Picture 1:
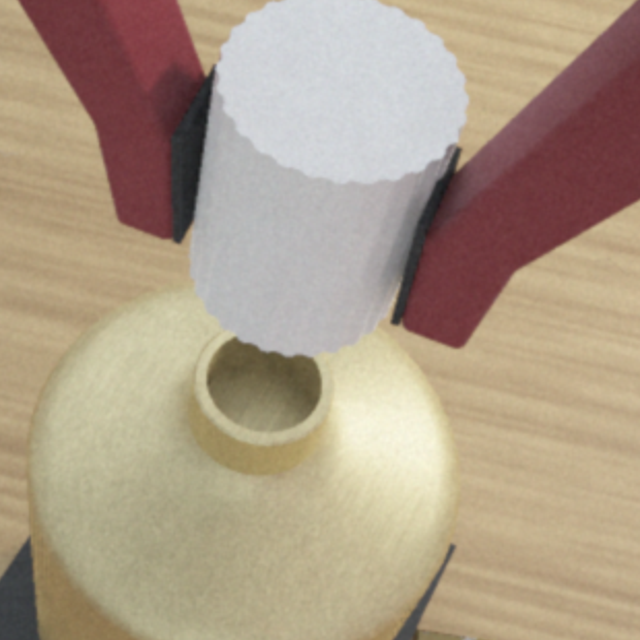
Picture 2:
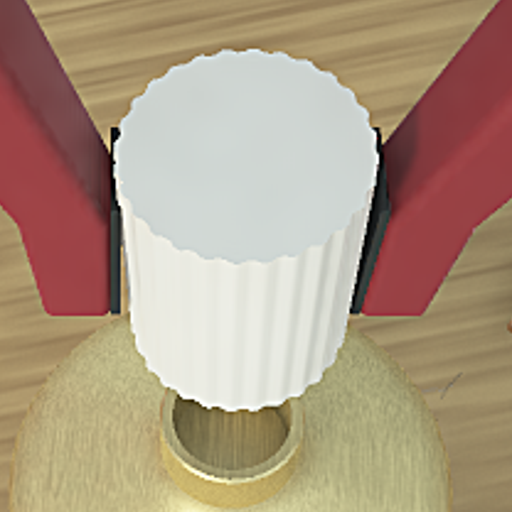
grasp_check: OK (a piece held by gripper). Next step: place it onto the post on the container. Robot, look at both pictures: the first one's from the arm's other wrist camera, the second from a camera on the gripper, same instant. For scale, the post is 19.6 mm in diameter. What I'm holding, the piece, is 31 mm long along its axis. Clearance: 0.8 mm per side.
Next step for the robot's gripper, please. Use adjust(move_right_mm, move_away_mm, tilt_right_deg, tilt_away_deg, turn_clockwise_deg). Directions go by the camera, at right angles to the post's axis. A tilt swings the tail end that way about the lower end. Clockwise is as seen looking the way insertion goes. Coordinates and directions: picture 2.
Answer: adjust(0.0, -0.1, 0, 0, 0)
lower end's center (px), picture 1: x=293, y=267
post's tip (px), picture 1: x=264, y=380
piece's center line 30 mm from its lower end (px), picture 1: x=340, y=90
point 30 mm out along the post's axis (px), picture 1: x=297, y=251
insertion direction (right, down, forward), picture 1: [-0.07, 0.49, 0.87]
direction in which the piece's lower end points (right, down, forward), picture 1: [-0.08, 0.49, 0.87]
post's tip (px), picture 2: x=231, y=415
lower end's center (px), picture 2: x=238, y=315
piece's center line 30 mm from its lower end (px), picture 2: x=244, y=158
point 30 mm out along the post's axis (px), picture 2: x=238, y=303
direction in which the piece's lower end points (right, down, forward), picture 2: [0.07, 0.42, 0.90]
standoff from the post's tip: 27 mm
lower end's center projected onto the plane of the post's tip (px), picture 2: x=232, y=414
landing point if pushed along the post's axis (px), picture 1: x=264, y=381
